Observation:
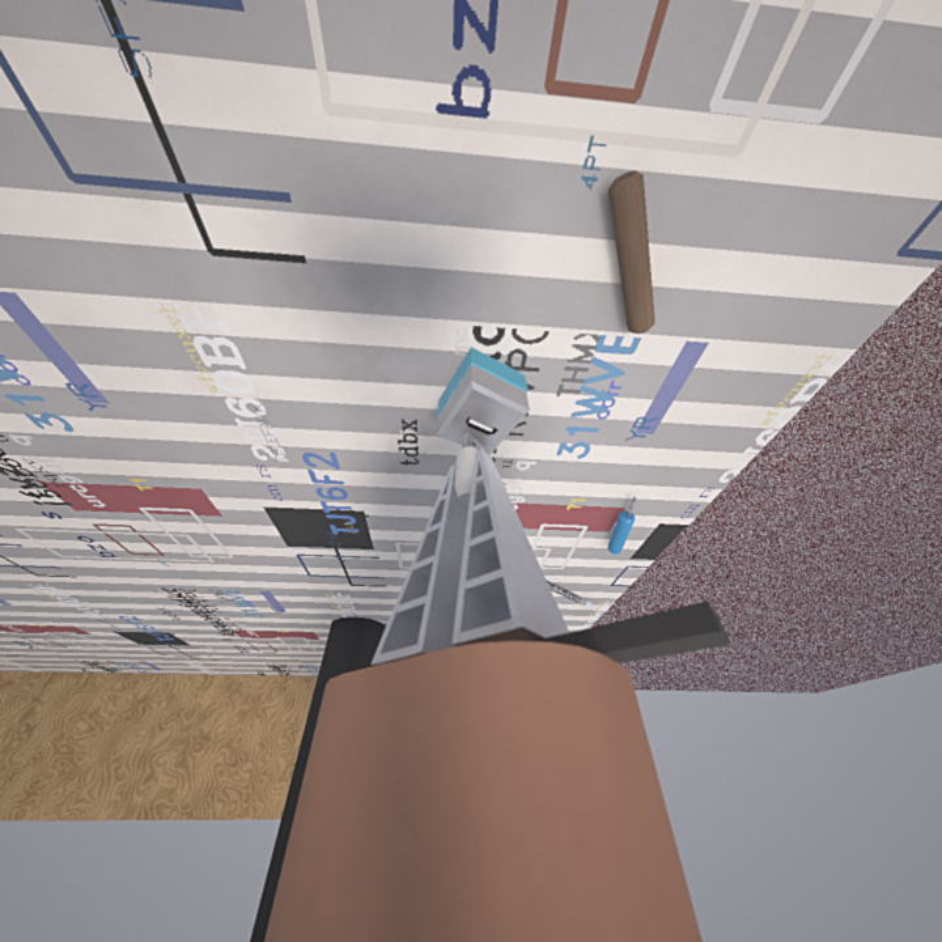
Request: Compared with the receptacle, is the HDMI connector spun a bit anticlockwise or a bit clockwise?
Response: clockwise
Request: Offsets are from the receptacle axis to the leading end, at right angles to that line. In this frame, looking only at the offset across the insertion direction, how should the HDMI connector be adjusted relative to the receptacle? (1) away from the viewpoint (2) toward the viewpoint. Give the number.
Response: 2
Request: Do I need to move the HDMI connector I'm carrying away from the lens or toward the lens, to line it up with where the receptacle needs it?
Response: I need to move it toward the lens.
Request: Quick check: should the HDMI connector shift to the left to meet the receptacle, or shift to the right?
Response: It should shift to the right.
